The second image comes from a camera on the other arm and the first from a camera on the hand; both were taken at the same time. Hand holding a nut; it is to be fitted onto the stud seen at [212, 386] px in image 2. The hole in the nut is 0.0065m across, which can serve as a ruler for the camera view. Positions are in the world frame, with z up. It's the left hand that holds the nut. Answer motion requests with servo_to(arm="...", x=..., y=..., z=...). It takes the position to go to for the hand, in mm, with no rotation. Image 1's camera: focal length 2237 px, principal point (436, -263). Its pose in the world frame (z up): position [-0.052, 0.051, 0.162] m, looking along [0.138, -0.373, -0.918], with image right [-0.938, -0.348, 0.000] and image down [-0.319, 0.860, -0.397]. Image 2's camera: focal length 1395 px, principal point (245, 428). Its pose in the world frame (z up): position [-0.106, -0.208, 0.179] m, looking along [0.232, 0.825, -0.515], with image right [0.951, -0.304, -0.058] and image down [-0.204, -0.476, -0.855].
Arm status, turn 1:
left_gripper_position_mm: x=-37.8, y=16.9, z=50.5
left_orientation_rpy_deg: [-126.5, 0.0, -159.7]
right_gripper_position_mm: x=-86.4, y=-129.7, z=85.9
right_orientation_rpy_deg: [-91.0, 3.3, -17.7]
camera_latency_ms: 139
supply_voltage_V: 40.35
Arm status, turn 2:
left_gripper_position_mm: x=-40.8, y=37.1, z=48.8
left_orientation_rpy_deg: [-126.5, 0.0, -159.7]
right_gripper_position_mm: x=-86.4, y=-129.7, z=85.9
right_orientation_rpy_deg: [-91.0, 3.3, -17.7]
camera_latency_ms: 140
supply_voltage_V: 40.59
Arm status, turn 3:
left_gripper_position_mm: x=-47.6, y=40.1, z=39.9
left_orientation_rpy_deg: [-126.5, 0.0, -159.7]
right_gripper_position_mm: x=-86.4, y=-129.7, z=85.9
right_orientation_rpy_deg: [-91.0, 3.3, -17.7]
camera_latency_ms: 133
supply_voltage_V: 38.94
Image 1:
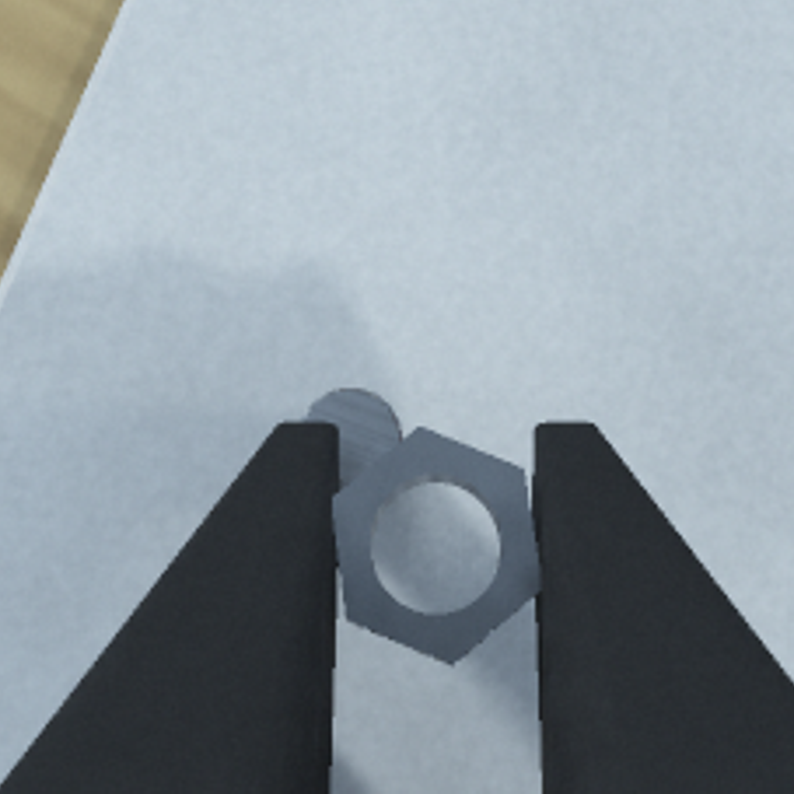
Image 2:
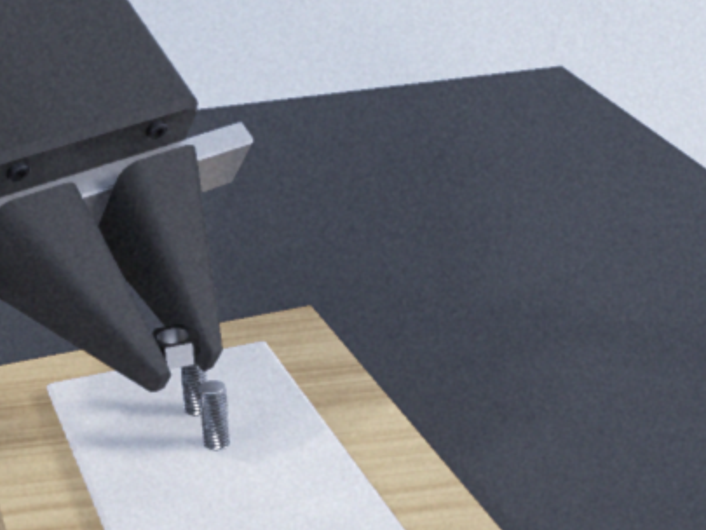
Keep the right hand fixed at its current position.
servo_to(arm="right", x=-86.4, y=-129.7, z=85.9)

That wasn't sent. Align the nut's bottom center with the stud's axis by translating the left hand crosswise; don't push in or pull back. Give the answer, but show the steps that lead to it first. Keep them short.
Now at x=-47.6, y=40.1, z=39.9
Move by x=6.5, y=-3.9, z=0.0
x: -47.6 + 6.5 = -41.1
y: 40.1 - 3.9 = 36.2
z: 39.9 + 0.0 = 39.9
Answer: servo_to(arm="left", x=-41.1, y=36.2, z=39.9)

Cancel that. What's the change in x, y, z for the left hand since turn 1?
x=-9.8, y=23.2, z=-10.6
